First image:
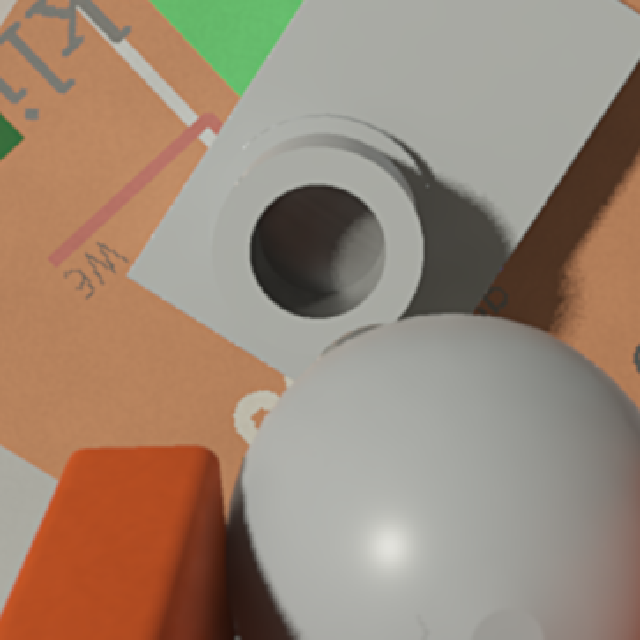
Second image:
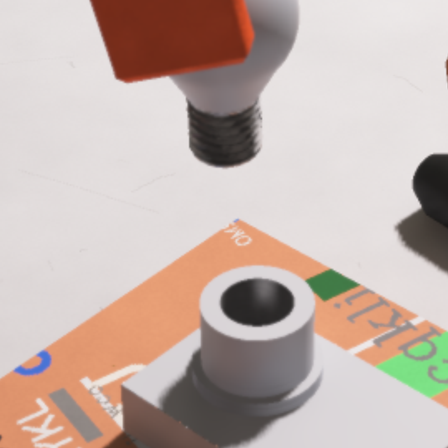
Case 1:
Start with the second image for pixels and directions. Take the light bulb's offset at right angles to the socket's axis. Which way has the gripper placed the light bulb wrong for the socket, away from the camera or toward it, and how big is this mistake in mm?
Toward the camera, 6.0 mm.
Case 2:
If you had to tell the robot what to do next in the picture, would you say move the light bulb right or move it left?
I'd say move it right.
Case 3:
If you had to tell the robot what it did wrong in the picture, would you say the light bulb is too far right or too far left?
I'd say it's too far left.
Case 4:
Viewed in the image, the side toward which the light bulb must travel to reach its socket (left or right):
Right
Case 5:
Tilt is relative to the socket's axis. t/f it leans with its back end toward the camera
true
